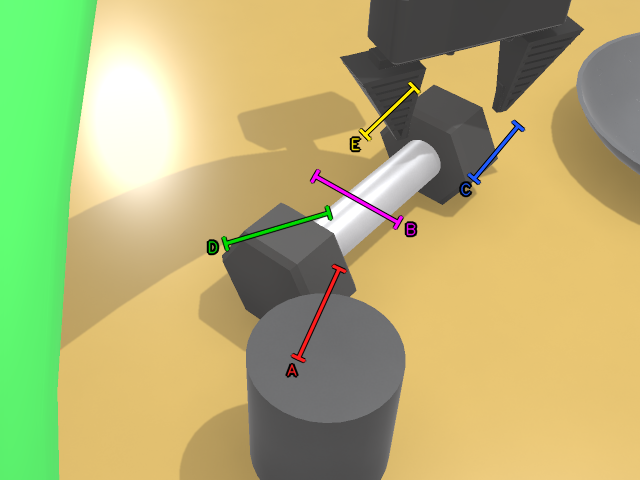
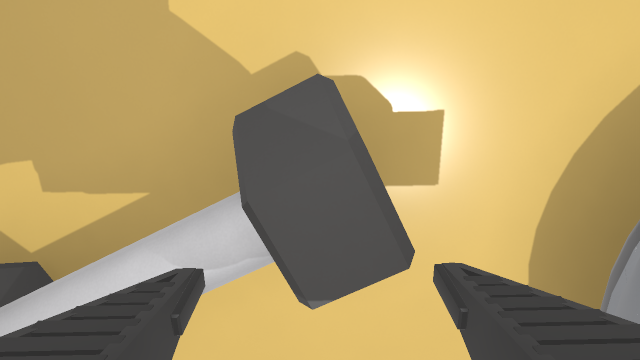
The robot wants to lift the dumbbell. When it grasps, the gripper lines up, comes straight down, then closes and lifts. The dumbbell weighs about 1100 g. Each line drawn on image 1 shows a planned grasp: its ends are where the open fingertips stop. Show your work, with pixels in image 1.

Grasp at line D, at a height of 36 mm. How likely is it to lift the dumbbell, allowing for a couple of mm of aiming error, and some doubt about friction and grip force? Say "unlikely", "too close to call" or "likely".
Open fingertips: (225, 243) and (328, 212)
Way in: a finger hits the dumbbell at (343, 207).
Answer: unlikely
